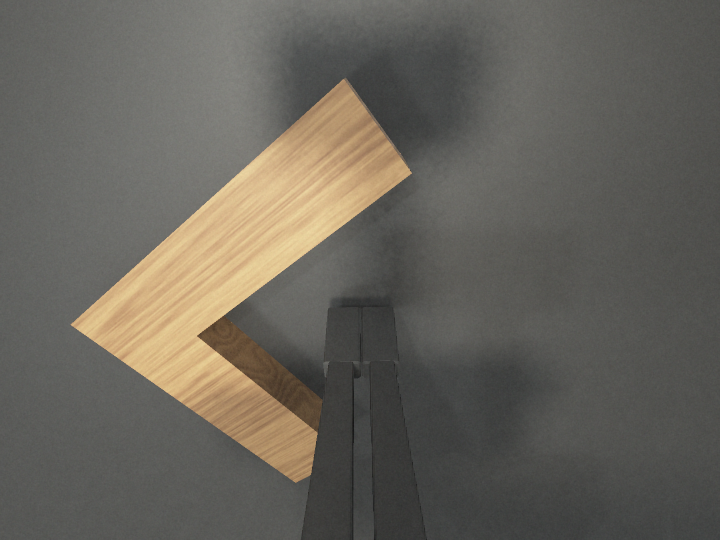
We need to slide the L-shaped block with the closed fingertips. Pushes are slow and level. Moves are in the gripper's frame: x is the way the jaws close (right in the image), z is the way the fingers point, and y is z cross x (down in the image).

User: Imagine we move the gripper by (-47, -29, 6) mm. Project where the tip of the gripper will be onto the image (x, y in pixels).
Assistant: (178, 222)

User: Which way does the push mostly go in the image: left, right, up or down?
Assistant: left

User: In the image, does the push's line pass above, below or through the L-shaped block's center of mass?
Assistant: Above it

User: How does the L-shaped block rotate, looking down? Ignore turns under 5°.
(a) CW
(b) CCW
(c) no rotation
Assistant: b
